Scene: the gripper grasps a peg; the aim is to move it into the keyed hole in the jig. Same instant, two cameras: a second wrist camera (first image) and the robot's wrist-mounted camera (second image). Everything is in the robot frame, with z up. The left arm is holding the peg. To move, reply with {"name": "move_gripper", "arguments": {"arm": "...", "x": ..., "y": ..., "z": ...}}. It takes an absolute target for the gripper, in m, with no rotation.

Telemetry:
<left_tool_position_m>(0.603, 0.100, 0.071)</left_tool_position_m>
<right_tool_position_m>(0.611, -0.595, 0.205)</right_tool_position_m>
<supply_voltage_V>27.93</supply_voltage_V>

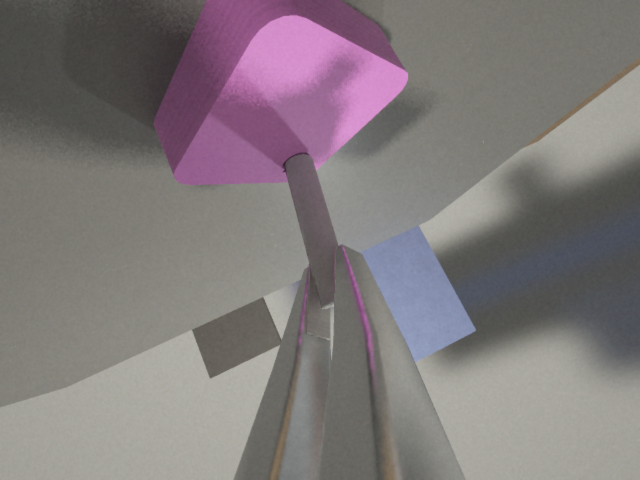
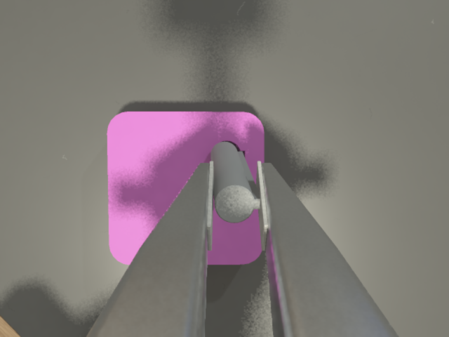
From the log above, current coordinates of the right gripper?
(0.611, -0.595, 0.205)
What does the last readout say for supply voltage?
27.93 V
